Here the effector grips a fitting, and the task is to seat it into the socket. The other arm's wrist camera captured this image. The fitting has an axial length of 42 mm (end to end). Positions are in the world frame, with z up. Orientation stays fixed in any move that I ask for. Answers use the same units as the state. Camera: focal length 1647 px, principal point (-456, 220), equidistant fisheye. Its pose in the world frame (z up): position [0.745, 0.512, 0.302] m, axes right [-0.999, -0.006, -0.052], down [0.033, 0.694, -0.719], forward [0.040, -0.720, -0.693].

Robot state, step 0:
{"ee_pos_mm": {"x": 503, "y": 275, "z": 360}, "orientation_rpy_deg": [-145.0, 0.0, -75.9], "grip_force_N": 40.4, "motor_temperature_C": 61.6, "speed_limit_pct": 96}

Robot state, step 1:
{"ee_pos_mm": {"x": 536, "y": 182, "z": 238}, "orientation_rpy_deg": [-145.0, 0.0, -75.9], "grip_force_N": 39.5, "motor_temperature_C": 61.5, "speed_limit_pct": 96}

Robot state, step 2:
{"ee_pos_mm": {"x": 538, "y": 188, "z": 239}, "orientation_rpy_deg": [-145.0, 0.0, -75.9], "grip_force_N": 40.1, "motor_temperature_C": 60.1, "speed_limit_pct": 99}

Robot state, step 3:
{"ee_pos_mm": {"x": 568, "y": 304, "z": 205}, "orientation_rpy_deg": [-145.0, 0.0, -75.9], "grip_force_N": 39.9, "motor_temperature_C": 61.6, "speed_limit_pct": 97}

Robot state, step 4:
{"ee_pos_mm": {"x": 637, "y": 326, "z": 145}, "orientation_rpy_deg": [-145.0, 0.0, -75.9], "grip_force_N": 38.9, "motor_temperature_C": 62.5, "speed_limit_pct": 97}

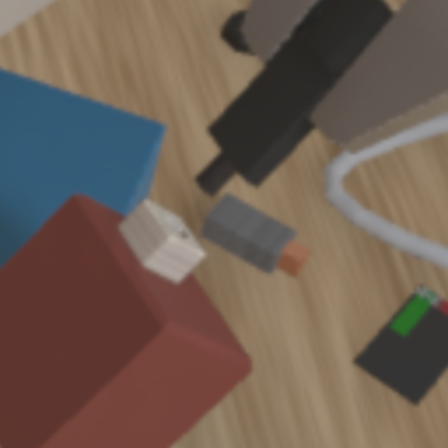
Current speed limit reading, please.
97%
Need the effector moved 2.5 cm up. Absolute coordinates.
{"x": 637, "y": 326, "z": 170}
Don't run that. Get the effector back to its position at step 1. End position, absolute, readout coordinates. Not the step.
{"x": 536, "y": 182, "z": 238}
